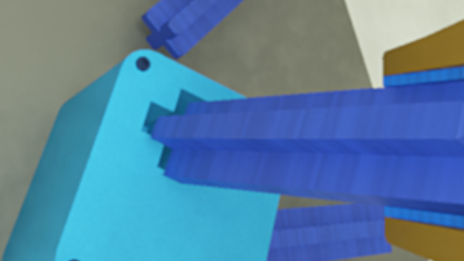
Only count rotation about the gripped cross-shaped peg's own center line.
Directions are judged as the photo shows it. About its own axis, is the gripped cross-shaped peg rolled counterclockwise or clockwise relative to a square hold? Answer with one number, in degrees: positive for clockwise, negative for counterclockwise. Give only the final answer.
21.8
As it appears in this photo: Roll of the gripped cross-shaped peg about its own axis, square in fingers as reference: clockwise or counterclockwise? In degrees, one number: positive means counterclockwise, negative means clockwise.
-21.8
